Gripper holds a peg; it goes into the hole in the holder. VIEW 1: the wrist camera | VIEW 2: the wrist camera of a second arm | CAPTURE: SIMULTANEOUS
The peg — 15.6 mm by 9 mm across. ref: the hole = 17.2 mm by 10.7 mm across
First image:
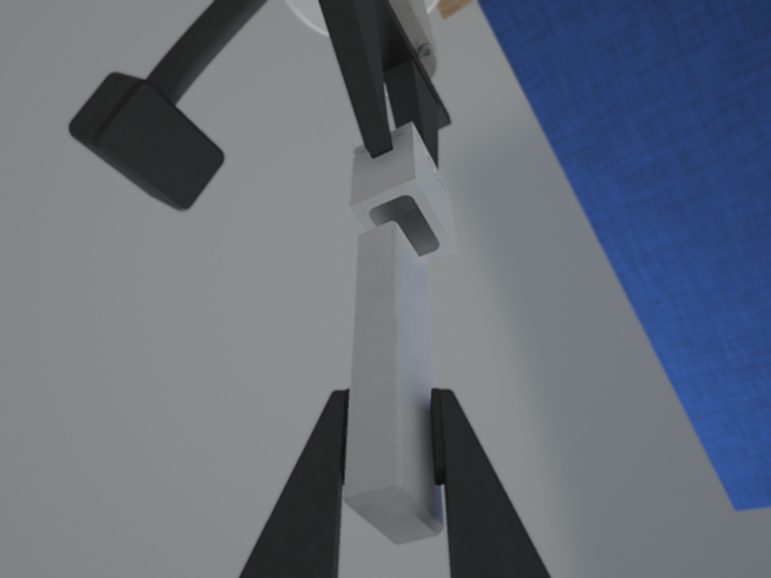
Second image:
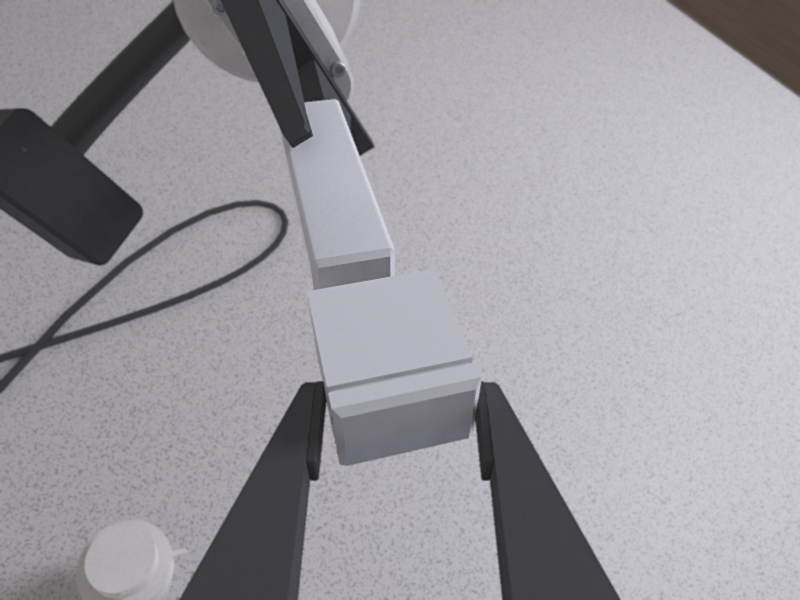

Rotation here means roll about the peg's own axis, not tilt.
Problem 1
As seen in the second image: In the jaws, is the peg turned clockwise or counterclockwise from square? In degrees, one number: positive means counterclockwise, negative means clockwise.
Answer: -27
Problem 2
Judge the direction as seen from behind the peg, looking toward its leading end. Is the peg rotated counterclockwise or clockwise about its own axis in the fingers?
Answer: Counterclockwise
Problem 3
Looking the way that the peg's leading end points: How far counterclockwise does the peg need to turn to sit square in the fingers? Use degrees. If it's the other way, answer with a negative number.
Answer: -27
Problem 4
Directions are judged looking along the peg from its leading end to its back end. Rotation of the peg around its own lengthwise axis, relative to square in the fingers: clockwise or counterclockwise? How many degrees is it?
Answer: Clockwise, 27°
